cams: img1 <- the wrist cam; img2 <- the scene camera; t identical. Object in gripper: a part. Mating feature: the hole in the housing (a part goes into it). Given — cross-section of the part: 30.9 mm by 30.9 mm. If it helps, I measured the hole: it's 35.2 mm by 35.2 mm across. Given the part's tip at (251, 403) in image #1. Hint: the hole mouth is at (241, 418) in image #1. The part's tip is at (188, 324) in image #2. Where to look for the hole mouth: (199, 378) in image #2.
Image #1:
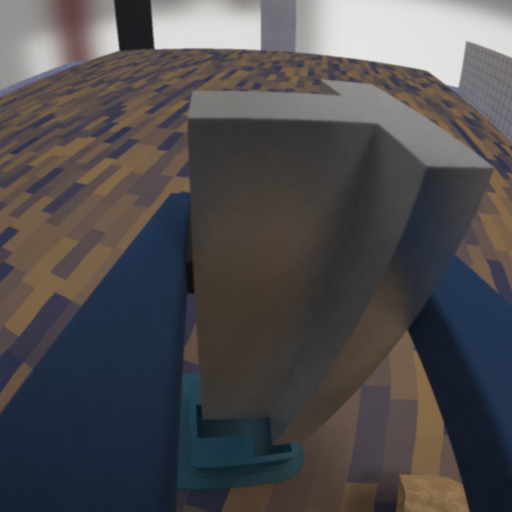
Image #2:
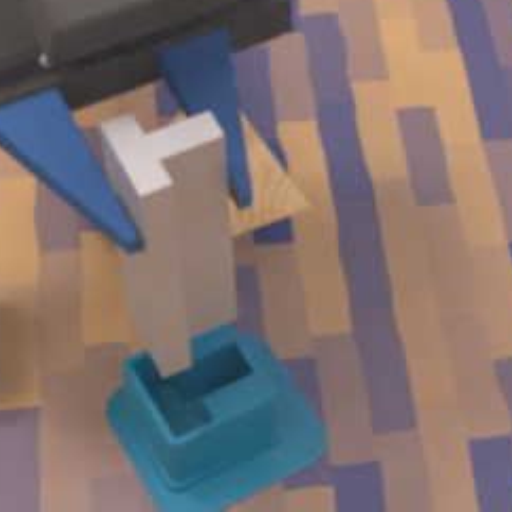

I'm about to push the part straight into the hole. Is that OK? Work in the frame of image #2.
Not yet. Twist the part 3° anticlockwise, as seen from its rear end. Shift the part 3 mm to the right and 2 mm nearer to the camera. Then slide it straight in.
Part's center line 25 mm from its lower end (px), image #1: (261, 372)
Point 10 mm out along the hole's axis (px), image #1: (242, 411)
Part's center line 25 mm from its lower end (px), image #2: (183, 279)
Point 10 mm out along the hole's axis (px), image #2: (198, 361)
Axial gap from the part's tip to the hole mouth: 28 mm
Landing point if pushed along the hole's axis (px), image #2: (190, 375)
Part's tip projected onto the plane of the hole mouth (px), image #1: (246, 423)
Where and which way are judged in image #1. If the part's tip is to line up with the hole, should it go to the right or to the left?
Left
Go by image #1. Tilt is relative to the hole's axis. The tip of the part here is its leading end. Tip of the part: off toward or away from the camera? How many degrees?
Toward, 2°
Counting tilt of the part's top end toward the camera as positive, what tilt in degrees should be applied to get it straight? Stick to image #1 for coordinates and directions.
2°
